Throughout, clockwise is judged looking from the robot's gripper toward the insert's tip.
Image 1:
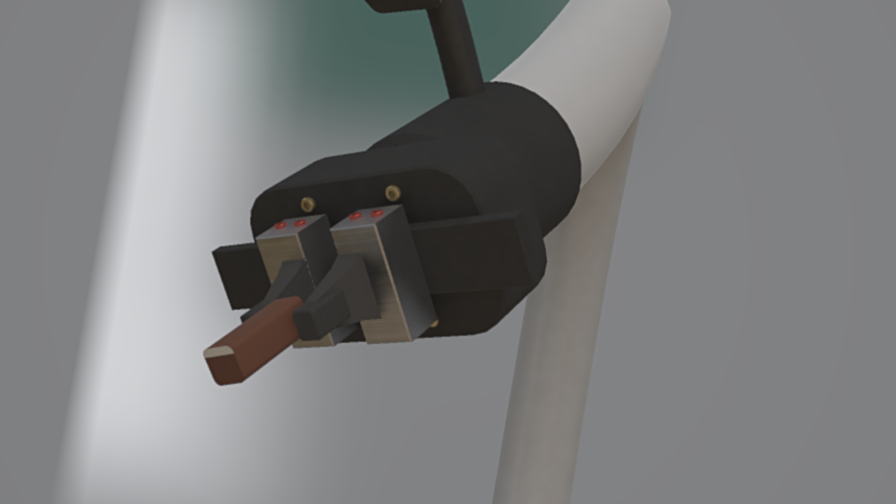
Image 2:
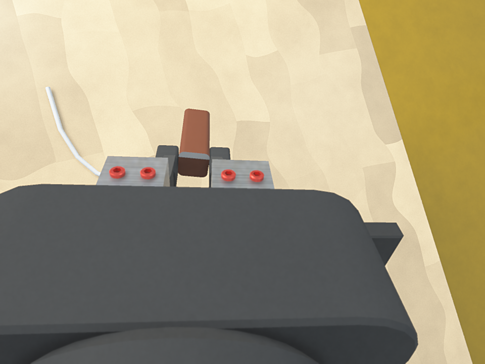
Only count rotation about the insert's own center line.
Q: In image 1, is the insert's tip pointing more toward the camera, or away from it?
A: Toward

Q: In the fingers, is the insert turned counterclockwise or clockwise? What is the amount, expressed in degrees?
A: Clockwise, 4.6 degrees
